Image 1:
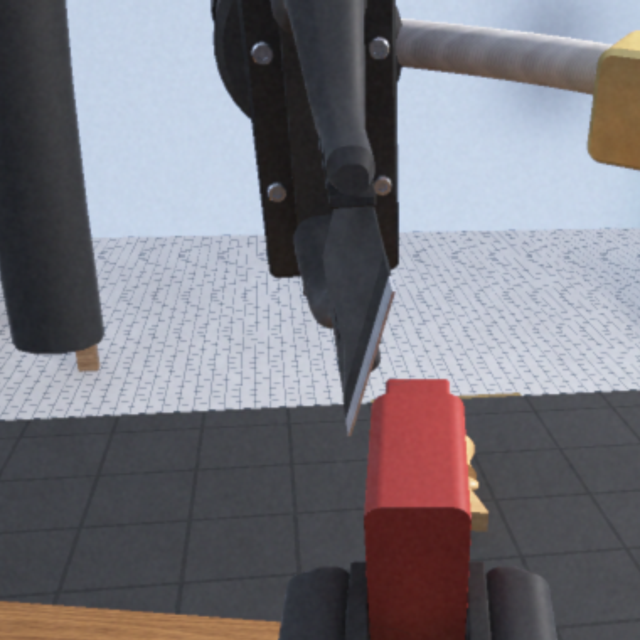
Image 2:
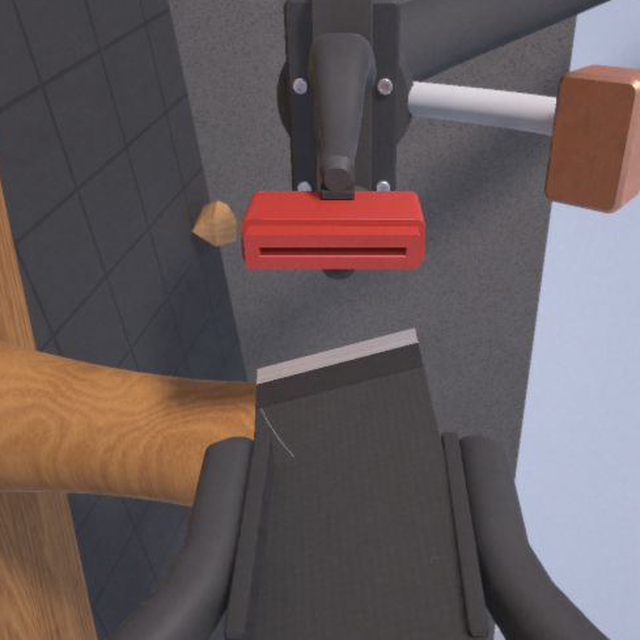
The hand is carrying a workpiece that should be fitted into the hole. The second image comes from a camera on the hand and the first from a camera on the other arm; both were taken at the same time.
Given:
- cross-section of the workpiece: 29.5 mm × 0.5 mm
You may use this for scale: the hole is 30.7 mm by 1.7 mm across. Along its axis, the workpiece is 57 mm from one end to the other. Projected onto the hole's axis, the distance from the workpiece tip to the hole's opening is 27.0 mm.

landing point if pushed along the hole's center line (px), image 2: (338, 284)
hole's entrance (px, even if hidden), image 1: (417, 490)
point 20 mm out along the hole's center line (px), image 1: (417, 401)
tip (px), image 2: (335, 349)
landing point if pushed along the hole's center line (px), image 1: (361, 483)
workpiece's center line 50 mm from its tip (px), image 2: (358, 617)
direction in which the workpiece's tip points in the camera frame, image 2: [-0.09, -0.60, 0.79]
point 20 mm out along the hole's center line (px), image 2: (329, 295)

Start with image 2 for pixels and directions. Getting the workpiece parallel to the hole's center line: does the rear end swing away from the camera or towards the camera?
towards

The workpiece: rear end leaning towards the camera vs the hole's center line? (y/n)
no

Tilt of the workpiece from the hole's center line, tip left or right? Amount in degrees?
left, 5.2°

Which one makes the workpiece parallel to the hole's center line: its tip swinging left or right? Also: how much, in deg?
right, 5.2°
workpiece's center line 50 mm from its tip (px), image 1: (340, 212)

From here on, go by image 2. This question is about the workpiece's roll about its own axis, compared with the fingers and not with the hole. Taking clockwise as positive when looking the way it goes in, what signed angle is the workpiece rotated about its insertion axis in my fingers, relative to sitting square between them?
-15.2°
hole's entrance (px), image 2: (332, 252)

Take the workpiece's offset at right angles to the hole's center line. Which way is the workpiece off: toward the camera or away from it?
Away from the camera, 7.4 mm.

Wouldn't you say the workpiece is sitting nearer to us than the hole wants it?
No

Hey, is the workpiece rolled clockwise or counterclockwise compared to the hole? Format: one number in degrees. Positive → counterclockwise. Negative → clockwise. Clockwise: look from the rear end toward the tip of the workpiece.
15.6

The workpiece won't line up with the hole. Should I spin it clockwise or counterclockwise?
Spin it 15.6° clockwise.
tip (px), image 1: (370, 368)

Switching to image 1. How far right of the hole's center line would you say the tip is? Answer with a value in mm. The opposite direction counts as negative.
-7.6

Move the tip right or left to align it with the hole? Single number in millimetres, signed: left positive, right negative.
-7.6
